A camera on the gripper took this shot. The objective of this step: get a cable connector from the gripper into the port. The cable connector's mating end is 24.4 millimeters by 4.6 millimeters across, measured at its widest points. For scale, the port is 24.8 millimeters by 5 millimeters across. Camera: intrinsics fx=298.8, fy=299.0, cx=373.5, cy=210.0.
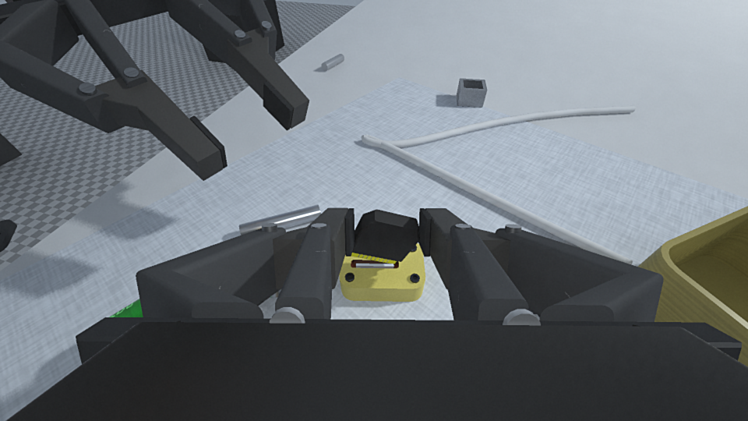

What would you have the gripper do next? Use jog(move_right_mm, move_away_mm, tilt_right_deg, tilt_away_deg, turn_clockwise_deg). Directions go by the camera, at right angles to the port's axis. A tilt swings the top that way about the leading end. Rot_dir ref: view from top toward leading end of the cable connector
jog(1.2, 0.1, -19, 6, 1)
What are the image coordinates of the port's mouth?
(374, 264)
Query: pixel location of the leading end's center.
(372, 256)
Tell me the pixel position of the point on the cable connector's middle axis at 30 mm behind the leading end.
(394, 223)
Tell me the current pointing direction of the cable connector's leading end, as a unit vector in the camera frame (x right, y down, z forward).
[-0.32, 0.58, 0.75]
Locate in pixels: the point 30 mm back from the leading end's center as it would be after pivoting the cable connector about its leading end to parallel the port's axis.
(371, 215)
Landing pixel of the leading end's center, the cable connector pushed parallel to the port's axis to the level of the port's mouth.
(372, 264)
